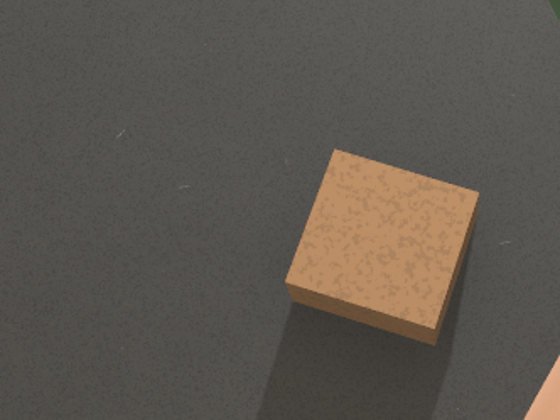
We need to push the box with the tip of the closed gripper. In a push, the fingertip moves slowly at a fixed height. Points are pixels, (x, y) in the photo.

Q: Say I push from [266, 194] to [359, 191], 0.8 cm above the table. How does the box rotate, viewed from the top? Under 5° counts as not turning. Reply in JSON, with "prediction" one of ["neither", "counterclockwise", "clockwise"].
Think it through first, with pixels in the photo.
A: In the photo, it goes mostly right.
The center of mass is at [384, 247]. Projected to the push's height, it's at [385, 253].
The push's line passes above the center of mass.
Pushing right, above the center of mass, turns it clockwise.
Answer: {"prediction": "clockwise"}
